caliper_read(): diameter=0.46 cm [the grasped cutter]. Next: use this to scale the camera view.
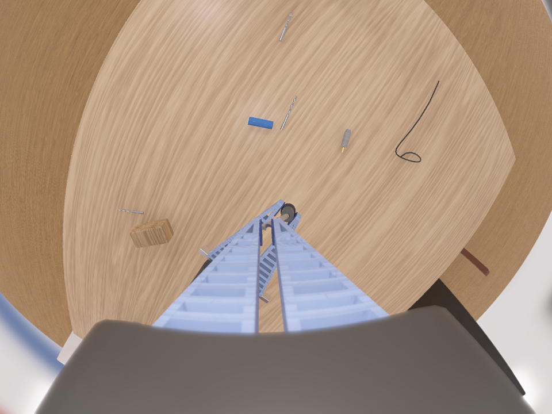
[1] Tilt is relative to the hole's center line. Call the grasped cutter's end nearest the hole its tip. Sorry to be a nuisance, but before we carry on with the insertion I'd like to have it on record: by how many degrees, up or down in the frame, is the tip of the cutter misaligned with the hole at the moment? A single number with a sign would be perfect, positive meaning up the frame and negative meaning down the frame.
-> -6°
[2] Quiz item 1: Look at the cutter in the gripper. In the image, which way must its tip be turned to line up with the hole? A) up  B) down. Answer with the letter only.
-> A
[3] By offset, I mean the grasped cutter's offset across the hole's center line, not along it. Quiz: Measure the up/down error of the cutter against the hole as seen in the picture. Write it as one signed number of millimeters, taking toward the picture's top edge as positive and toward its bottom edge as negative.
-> +1.8 mm
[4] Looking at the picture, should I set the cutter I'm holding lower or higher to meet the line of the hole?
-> lower
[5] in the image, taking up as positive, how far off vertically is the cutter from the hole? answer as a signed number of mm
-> +1.8 mm
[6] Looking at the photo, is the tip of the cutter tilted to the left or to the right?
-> To the right.
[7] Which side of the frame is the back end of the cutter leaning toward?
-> Left
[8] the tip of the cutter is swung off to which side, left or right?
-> right
